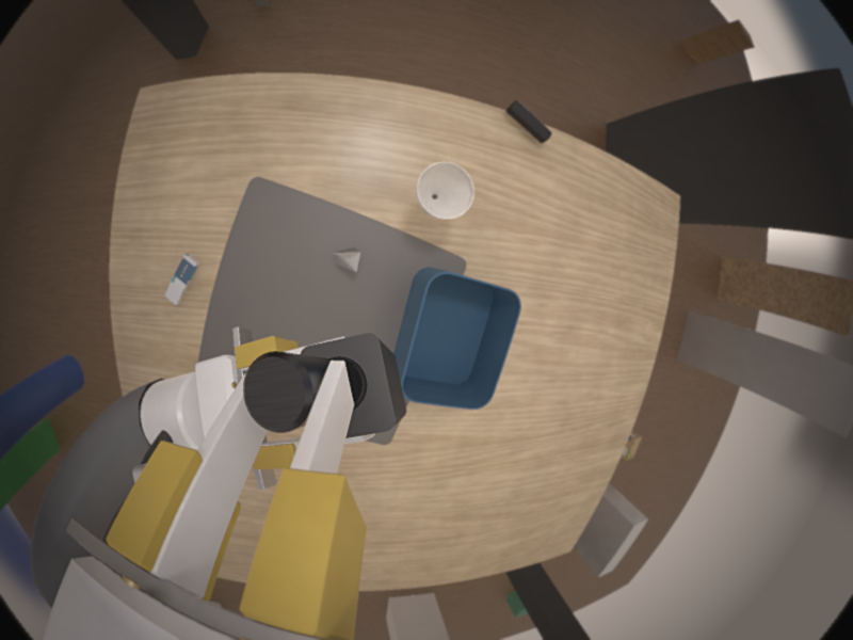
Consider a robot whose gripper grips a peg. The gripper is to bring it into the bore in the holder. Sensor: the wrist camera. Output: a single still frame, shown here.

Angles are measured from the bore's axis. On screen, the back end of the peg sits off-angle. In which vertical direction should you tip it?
Up

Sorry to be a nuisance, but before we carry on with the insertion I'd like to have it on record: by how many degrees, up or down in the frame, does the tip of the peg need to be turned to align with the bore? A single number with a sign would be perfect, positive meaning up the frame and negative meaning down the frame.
-4°
